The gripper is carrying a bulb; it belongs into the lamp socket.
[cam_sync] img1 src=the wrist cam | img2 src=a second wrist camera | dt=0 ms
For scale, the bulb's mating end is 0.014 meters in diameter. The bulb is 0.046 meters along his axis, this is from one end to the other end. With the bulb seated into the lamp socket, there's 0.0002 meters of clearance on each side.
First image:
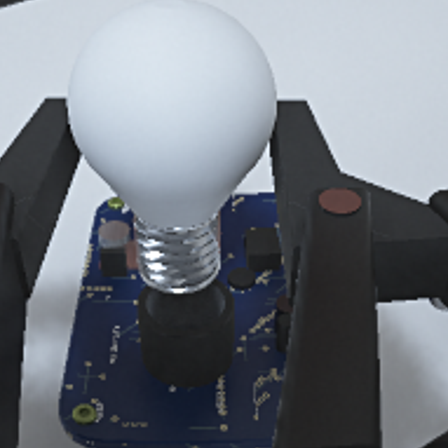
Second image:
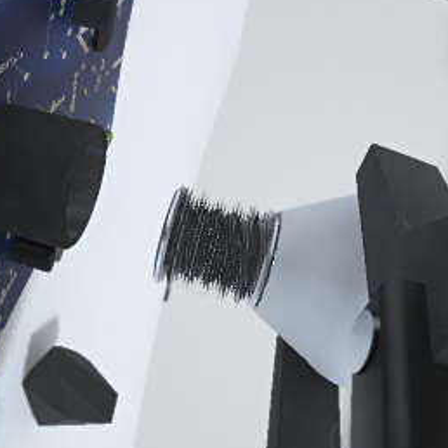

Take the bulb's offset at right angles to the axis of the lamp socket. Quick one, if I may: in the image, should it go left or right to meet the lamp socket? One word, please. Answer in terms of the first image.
right
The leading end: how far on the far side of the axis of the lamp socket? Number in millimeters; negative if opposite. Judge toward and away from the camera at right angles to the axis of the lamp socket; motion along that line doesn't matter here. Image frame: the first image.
-5.2
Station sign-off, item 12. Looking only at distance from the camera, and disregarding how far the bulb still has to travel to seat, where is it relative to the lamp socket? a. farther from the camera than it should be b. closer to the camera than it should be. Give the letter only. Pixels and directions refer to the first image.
b
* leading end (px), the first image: [179, 267]
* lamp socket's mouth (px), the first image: [185, 302]
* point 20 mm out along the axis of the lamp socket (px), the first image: [182, 219]
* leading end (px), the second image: [165, 233]
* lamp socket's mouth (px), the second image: [85, 188]
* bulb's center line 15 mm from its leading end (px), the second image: [273, 262]
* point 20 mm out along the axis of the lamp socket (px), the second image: [217, 224]
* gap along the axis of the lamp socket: 13.7 mm
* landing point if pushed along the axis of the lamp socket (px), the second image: [71, 207]
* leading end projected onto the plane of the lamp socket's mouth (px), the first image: [181, 322]
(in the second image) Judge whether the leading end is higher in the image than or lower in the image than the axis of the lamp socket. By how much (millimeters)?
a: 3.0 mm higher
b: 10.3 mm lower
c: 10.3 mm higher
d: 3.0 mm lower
d
